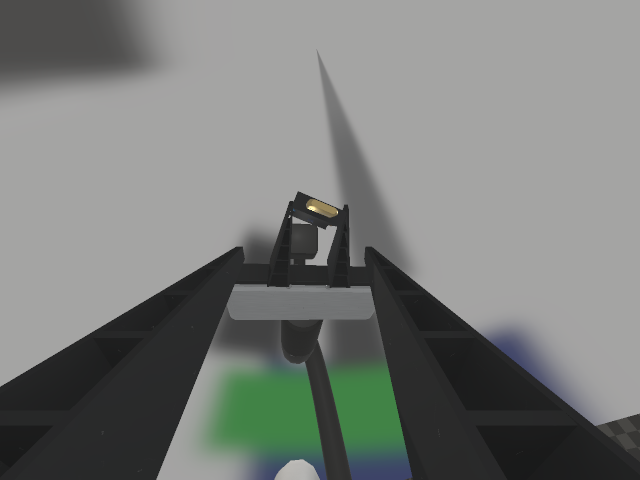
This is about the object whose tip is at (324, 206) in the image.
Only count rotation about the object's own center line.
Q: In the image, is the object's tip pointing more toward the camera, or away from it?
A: Toward
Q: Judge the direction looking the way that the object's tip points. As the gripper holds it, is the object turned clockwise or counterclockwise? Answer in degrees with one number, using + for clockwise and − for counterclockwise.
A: -19.1
